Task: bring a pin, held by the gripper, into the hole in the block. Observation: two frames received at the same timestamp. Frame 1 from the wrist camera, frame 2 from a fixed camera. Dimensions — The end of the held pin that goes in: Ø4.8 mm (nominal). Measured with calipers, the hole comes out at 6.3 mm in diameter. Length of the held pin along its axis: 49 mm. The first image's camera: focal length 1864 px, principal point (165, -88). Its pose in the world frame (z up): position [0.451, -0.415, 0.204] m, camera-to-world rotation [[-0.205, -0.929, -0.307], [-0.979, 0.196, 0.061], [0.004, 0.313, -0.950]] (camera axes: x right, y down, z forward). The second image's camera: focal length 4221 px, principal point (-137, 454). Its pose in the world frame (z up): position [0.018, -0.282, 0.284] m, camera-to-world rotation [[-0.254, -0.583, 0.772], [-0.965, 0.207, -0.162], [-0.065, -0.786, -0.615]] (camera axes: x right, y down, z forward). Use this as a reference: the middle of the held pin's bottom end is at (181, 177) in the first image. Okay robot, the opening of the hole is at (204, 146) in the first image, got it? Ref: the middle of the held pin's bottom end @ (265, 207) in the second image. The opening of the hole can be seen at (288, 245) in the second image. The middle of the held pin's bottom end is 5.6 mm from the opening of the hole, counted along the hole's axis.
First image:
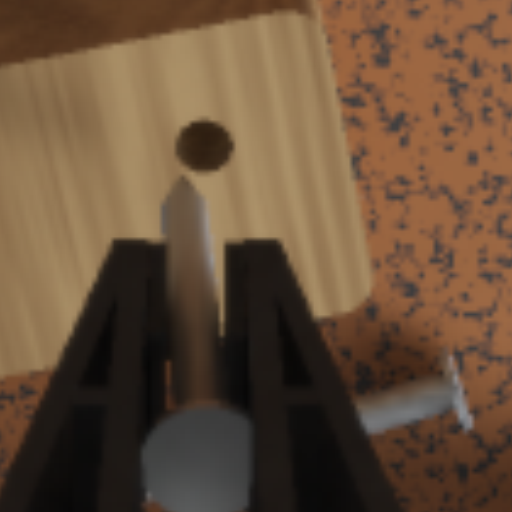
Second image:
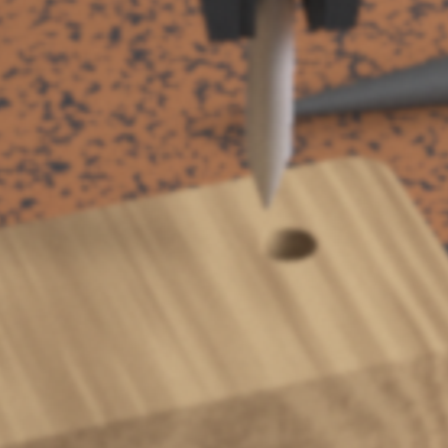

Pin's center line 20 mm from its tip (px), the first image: (189, 275)
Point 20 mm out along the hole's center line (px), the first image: (209, 236)
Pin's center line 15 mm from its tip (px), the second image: (269, 88)
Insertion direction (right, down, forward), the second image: [0.07, 0.79, 0.61]
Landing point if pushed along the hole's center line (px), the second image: (266, 251)
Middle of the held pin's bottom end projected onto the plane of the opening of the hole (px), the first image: (181, 153)

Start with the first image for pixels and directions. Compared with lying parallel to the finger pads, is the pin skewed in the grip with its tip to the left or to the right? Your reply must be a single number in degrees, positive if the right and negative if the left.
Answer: -2.6

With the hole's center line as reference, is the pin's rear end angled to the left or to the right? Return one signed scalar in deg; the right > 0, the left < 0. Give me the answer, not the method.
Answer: +1.5

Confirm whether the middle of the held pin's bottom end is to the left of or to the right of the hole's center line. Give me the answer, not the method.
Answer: Left

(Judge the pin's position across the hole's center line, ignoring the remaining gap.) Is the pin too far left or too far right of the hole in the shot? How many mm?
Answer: Left, 2.5 mm

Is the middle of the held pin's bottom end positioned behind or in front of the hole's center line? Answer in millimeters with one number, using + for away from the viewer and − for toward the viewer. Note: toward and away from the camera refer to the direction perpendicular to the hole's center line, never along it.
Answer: +0.7

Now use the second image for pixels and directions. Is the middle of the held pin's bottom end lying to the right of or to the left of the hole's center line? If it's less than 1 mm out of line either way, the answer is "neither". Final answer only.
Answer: Left

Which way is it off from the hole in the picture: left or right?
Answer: Left
